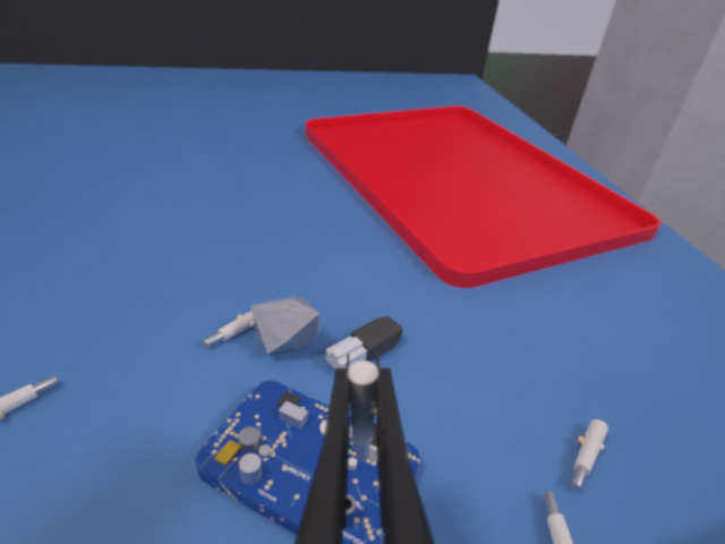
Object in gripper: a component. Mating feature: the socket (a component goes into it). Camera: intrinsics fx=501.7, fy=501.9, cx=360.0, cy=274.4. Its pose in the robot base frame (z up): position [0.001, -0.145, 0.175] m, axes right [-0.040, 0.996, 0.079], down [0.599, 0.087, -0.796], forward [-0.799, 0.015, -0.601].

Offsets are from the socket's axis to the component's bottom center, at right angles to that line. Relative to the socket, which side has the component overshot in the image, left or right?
Right
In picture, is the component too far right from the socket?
Yes
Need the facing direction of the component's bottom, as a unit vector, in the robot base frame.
[-0.01, 0.08, -1.00]
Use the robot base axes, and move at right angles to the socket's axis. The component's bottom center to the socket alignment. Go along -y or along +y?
-y
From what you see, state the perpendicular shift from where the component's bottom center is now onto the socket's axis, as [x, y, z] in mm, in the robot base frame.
[-1.4, -3.1, 0.0]
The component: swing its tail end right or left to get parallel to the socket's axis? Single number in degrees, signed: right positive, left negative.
4
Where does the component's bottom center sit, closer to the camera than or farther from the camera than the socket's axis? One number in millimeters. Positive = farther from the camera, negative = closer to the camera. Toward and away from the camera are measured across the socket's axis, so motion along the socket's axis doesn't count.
-1.2
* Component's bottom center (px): [362, 454]
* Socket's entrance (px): [345, 503]
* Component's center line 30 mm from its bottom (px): [362, 384]
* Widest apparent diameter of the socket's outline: 13 px
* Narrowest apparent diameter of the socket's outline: 13 px
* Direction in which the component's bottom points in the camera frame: [0.00, 0.79, 0.61]
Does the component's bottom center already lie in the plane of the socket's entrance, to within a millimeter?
No
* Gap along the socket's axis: 30.0 mm
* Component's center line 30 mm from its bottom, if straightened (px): [372, 384]
